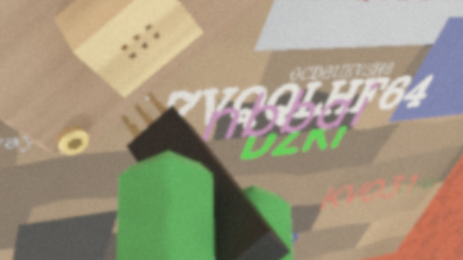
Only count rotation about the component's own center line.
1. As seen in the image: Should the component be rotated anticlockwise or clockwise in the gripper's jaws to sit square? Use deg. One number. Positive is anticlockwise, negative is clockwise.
16.1

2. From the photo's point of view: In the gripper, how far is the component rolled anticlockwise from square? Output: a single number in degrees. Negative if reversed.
-16.1
